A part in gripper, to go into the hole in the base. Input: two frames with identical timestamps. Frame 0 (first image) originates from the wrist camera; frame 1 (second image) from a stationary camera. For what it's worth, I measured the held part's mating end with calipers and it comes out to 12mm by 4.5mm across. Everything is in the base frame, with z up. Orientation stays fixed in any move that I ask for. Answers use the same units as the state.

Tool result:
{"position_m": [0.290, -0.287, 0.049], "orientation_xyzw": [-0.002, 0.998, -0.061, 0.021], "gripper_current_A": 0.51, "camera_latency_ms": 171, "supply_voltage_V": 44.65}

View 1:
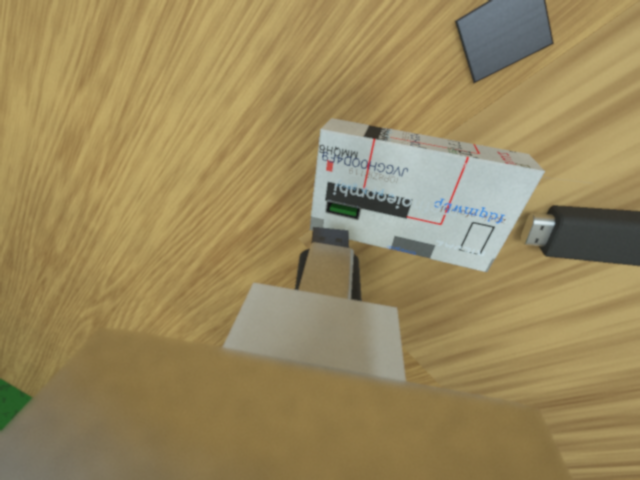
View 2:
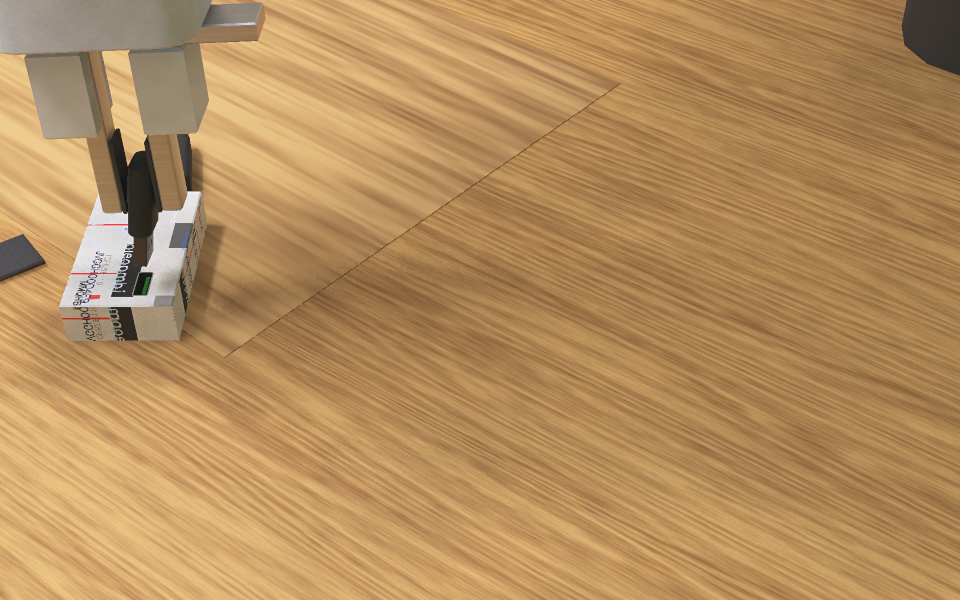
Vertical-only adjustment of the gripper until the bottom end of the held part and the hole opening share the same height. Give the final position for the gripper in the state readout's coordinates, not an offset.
[0.290, -0.287, 0.036]
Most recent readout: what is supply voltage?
44.65 V
